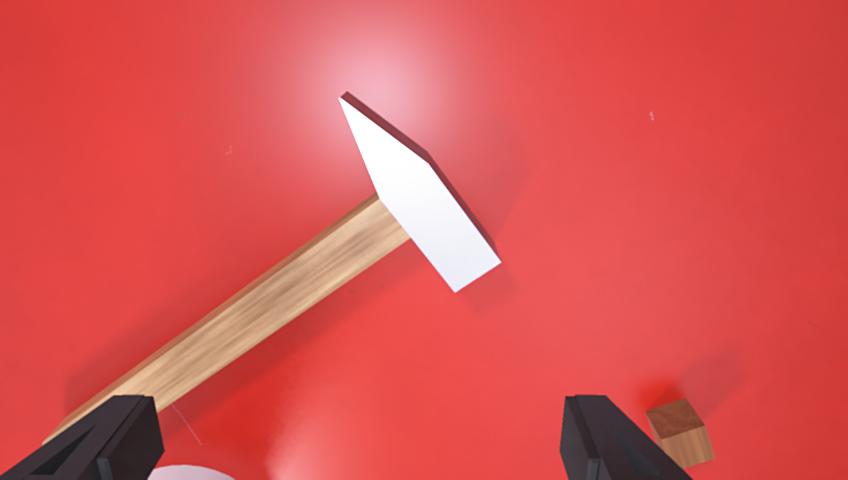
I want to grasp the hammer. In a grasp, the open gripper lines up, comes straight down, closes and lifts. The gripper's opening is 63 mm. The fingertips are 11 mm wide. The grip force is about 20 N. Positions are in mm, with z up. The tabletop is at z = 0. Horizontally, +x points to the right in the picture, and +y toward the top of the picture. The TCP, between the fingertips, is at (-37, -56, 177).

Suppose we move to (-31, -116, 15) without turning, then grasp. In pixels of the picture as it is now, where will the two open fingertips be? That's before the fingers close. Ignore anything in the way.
(348, 296) and (484, 296)

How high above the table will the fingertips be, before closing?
15 mm

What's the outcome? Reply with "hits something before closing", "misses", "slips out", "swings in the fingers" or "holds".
hits something before closing

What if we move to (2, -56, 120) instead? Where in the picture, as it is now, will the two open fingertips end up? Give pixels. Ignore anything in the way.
(413, 272) and (663, 272)
